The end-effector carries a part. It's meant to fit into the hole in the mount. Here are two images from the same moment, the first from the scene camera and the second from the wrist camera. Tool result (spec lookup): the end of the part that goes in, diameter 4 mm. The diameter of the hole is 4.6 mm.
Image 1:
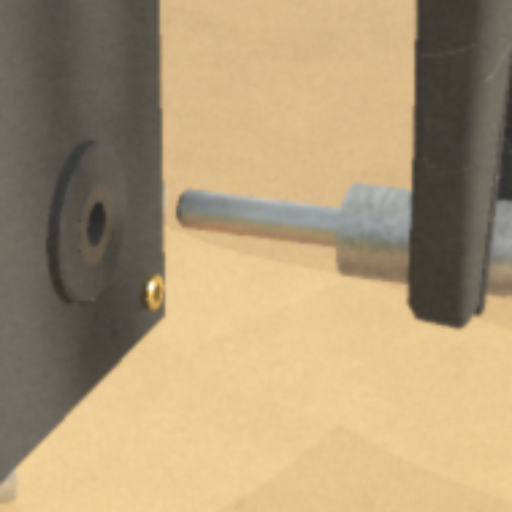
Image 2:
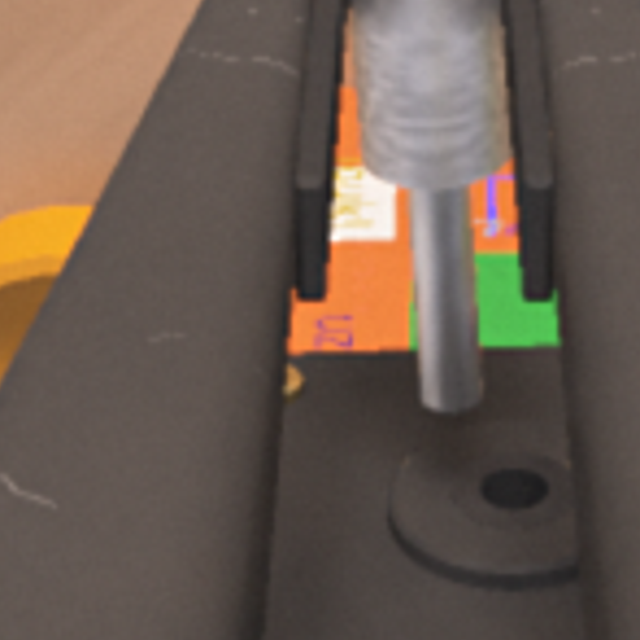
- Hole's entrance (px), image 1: (95, 224)
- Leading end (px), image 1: (181, 207)
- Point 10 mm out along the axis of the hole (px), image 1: (186, 237)
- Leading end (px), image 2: (452, 401)
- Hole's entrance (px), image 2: (514, 489)
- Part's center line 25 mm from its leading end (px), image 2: (429, 49)
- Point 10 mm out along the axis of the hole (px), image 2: (511, 359)
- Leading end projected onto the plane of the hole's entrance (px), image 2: (455, 503)
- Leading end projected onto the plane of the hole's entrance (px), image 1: (110, 197)

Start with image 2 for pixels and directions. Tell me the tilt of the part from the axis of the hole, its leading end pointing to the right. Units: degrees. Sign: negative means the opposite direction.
+1

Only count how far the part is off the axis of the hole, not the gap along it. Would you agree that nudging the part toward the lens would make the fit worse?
Yes

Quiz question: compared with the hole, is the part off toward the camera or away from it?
Toward it

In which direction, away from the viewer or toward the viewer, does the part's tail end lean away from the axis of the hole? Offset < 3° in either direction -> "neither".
neither

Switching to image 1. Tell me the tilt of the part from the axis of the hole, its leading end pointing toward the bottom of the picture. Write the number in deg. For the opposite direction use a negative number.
+1

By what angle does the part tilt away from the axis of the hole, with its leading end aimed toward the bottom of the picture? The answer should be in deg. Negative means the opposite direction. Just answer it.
+1
